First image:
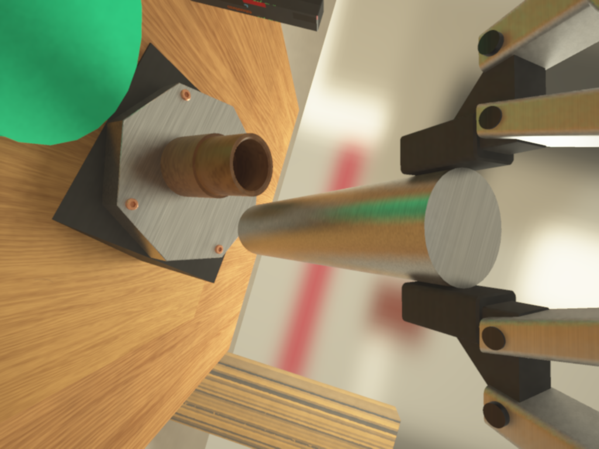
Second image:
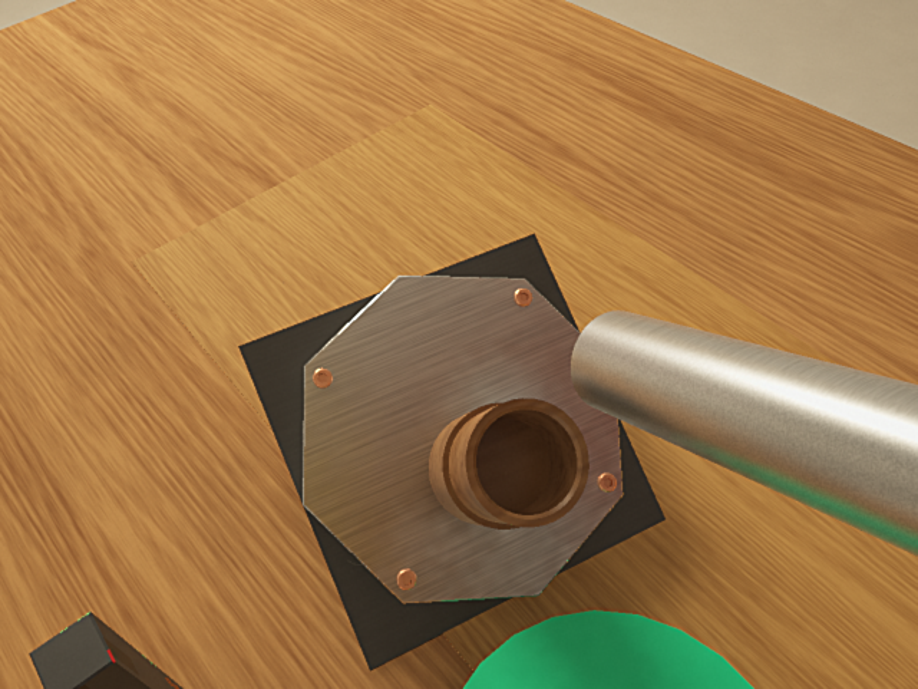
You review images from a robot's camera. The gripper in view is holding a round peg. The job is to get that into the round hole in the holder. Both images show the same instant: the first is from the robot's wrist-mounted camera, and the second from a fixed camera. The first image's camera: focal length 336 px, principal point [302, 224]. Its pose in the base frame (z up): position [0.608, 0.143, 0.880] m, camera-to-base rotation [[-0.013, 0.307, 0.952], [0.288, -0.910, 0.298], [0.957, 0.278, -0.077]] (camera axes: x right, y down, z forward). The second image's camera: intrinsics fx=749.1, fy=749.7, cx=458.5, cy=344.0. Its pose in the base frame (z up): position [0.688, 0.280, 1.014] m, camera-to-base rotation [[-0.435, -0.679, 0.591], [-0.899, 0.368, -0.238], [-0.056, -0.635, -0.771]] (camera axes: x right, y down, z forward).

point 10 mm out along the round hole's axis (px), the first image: [266, 164]
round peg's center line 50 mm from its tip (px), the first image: [305, 229]
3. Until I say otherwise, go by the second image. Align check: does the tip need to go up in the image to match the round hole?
no
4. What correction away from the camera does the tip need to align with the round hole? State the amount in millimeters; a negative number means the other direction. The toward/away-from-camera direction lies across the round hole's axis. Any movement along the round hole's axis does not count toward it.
-30.9
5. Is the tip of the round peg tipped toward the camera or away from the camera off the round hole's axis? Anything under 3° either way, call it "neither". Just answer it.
toward
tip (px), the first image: [262, 229]
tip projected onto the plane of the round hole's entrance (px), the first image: [251, 228]
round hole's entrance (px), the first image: [253, 165]
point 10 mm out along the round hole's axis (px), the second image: [538, 460]
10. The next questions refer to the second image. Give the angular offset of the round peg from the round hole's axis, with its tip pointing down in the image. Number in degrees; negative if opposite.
-25
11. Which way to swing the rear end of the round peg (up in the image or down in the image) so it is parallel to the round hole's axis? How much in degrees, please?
up, 25°
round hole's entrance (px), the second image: [528, 461]
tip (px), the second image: [613, 360]
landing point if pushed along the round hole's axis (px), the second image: [602, 365]
